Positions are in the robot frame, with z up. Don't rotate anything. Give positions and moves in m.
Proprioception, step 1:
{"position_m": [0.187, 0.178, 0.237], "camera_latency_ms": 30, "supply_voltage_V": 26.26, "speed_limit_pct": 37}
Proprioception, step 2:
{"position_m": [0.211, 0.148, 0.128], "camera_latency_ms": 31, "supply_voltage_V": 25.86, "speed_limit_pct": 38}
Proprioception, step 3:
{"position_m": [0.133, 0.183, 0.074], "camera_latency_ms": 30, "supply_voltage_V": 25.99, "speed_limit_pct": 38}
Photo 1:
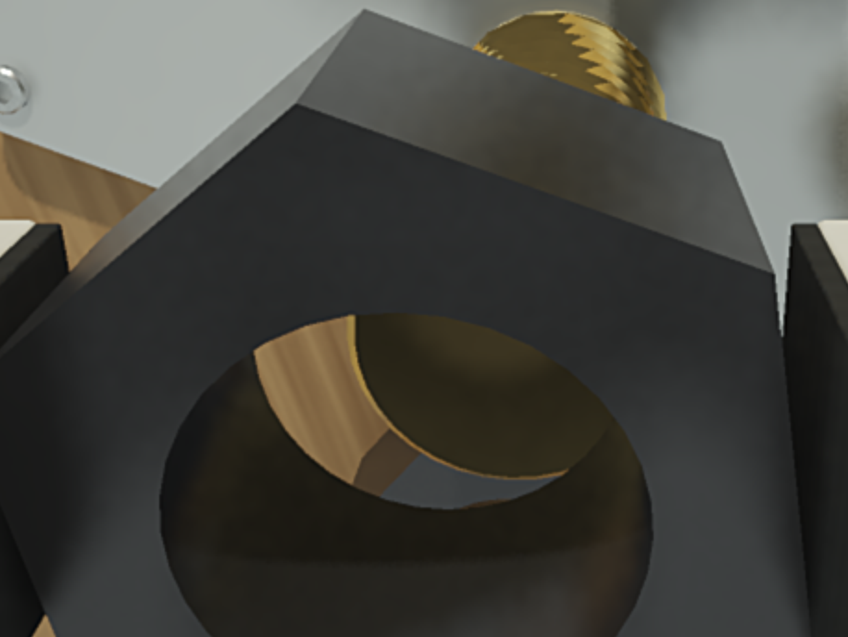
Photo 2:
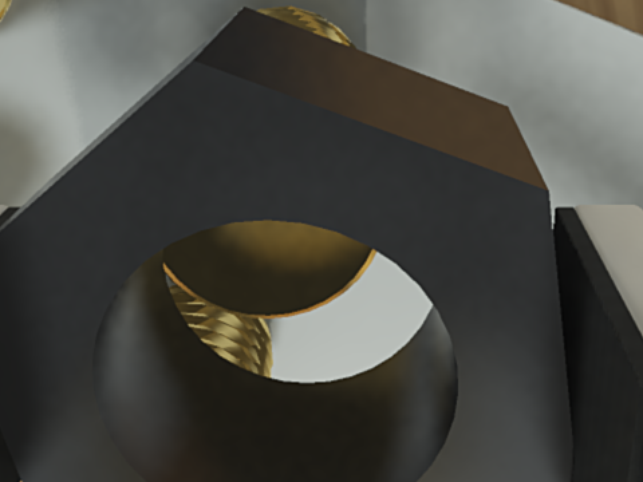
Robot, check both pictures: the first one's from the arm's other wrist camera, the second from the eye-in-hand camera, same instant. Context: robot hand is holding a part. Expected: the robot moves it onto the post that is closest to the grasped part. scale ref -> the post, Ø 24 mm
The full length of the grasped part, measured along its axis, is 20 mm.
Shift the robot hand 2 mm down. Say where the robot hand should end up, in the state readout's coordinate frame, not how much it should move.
[0.133, 0.183, 0.072]

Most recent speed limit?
38%

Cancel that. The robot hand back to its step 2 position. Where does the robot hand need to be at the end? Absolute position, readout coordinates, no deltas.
[0.211, 0.148, 0.128]
